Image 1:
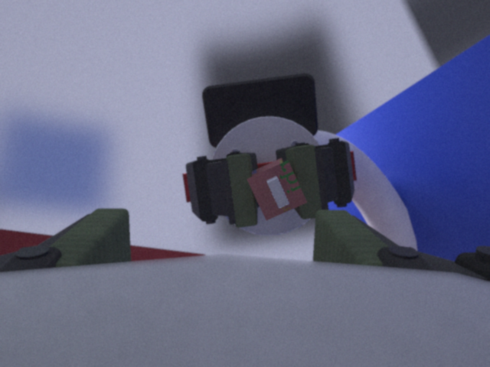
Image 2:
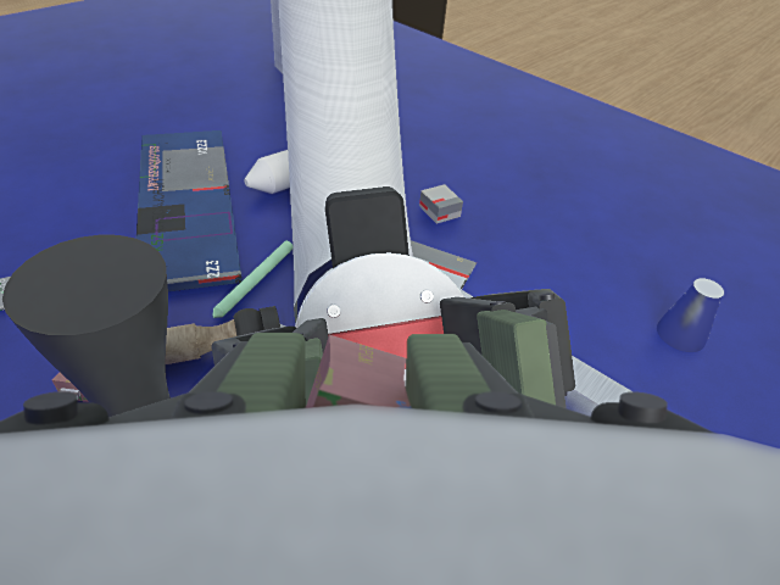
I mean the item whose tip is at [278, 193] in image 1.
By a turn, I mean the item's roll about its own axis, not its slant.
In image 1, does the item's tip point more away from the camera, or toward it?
toward
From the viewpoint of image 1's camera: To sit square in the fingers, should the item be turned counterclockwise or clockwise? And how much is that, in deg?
clockwise, 17 degrees
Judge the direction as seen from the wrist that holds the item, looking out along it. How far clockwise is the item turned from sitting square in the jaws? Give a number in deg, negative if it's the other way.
17
